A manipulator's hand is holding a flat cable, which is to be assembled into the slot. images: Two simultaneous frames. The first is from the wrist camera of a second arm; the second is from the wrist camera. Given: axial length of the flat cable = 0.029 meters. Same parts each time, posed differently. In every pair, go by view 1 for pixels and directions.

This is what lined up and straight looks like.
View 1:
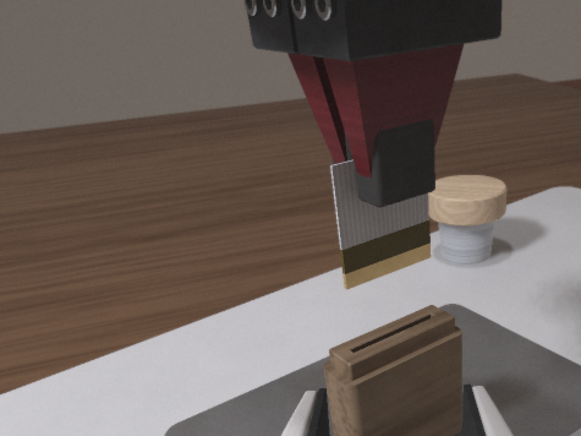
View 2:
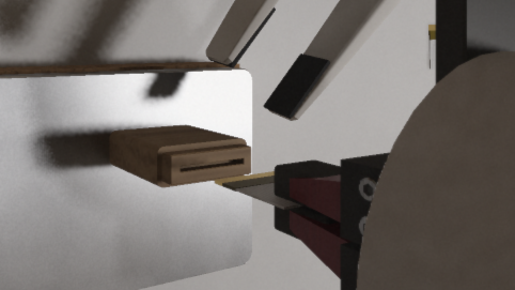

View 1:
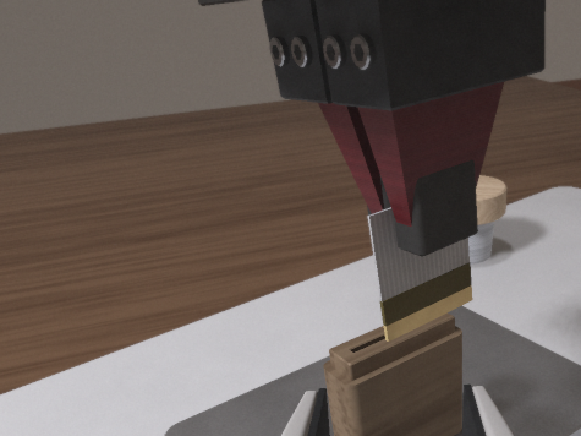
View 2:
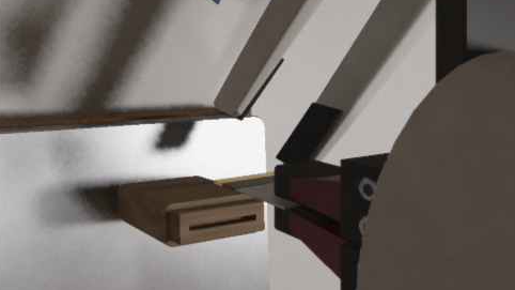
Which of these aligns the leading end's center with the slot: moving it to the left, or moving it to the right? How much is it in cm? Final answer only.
Left, 0.94 cm

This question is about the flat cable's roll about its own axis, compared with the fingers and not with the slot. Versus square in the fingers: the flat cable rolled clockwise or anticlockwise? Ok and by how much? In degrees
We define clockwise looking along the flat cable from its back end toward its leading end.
0 degrees

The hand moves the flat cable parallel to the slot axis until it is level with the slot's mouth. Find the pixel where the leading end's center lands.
[432, 359]

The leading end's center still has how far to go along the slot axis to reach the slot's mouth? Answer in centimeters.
1.12 cm

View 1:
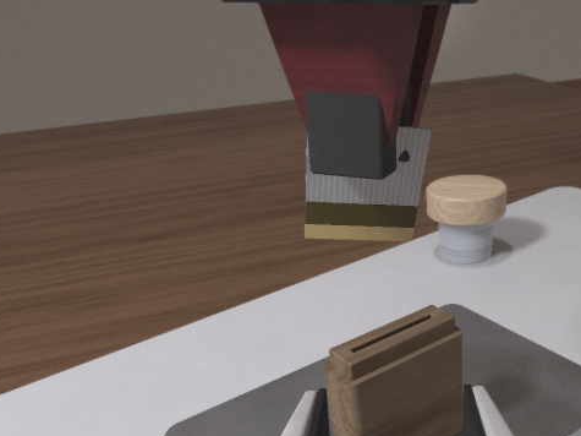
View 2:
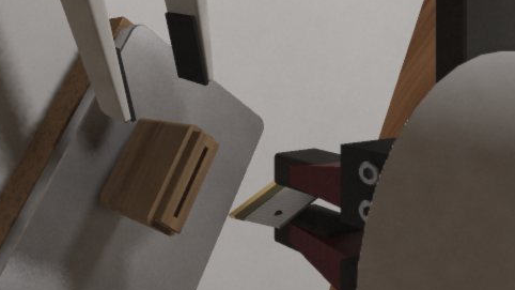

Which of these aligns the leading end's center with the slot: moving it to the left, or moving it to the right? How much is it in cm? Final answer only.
Right, 0.68 cm

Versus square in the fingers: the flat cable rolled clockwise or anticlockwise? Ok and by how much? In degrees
Anticlockwise, 29 degrees

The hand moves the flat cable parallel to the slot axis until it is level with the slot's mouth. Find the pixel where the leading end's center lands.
[368, 329]

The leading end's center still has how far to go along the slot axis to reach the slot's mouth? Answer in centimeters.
2.56 cm

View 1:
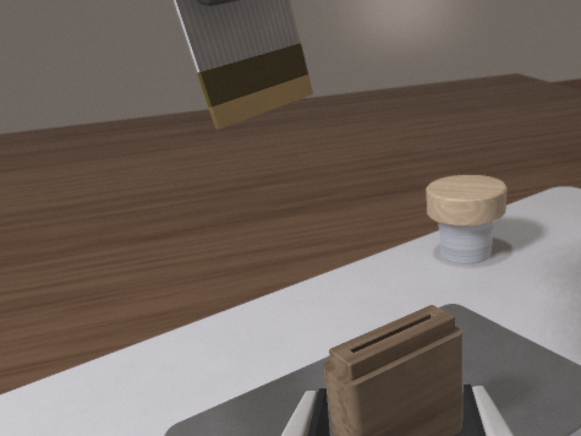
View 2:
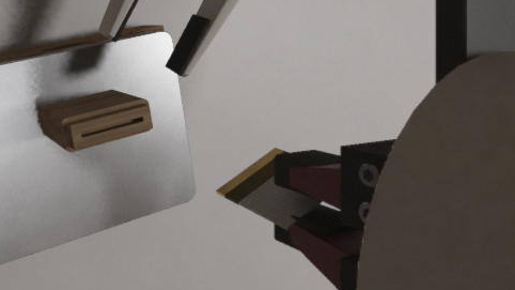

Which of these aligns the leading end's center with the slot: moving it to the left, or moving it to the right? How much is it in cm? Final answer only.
Right, 2.28 cm

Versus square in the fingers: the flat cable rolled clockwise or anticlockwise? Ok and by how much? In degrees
Anticlockwise, 26 degrees

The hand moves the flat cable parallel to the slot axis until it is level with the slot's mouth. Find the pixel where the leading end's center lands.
[307, 348]

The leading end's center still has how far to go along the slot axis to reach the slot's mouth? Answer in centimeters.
5.74 cm

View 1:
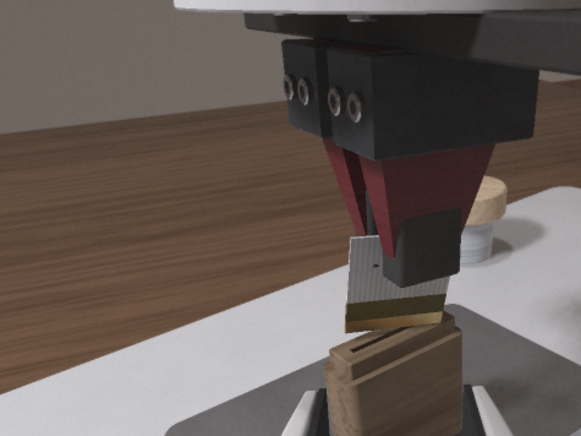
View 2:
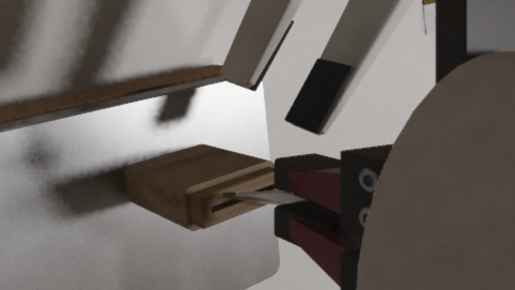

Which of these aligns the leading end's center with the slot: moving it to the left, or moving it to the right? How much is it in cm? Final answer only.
0.00 cm

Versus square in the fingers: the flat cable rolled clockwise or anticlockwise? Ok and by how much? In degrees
Clockwise, 14 degrees

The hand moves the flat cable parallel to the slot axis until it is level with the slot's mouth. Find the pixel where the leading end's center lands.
[393, 331]

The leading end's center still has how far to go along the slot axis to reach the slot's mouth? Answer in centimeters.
0.16 cm
